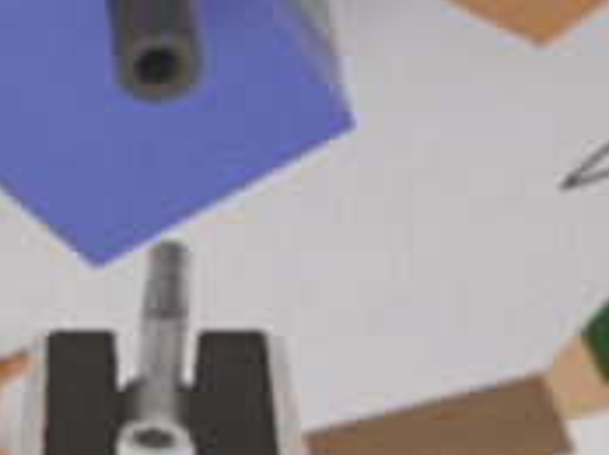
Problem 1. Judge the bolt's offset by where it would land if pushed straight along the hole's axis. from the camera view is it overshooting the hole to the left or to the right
to the left
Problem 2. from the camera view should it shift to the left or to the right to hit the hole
to the right
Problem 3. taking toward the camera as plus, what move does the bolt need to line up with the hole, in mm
+2.9 mm
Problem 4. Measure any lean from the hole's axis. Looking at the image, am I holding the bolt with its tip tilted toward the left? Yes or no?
No
